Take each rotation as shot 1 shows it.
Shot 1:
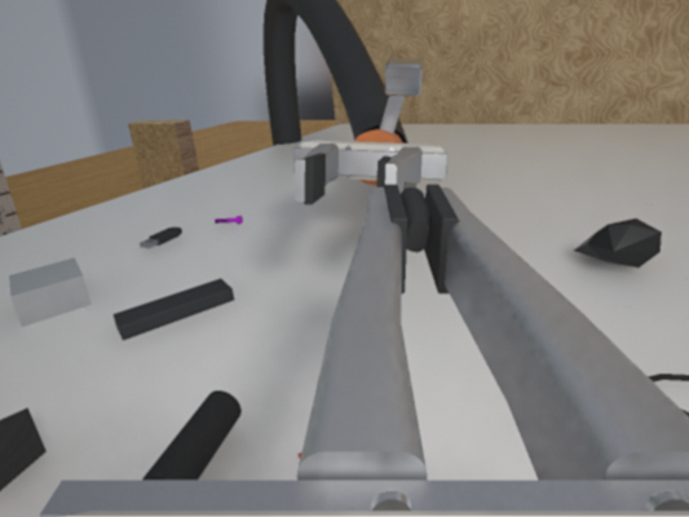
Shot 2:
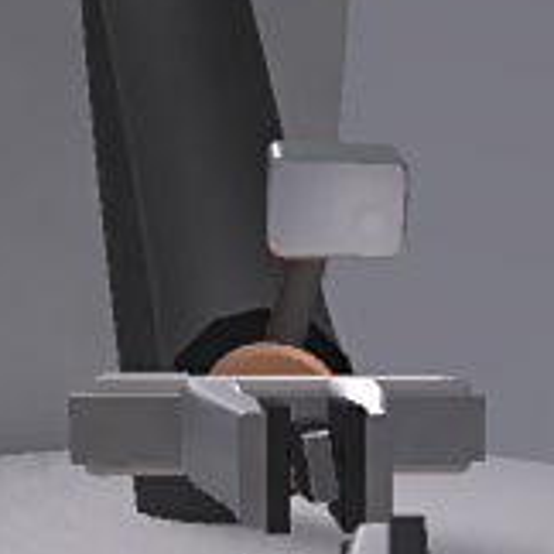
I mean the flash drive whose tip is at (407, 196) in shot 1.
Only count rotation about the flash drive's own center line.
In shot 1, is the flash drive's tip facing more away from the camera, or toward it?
Away

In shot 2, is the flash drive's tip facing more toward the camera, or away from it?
Toward

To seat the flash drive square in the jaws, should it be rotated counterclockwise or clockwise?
Counterclockwise
